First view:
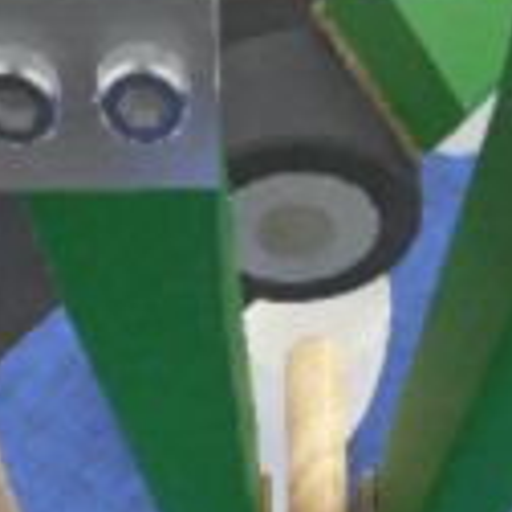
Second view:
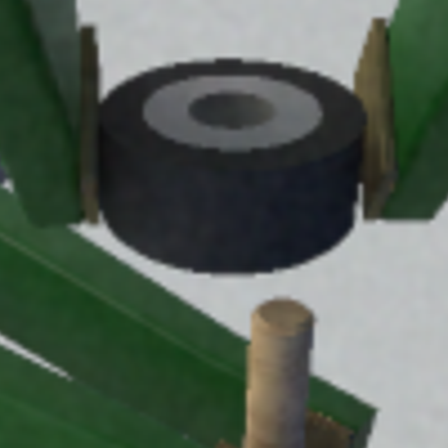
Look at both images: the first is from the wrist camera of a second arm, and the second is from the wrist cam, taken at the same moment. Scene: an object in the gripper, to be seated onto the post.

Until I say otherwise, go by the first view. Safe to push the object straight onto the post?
Not yet. Shift the object 3 mm right and 12 mm to the far side. Then push it straight on.
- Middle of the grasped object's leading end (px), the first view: [295, 232]
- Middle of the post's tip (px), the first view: [314, 349]
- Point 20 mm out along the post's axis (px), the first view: [312, 233]
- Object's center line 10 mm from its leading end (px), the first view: [294, 171]
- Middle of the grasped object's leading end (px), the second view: [227, 211]
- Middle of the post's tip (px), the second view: [283, 312]
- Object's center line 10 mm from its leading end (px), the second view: [230, 149]
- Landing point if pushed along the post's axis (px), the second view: [225, 278]
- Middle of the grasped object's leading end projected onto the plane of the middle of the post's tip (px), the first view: [296, 305]
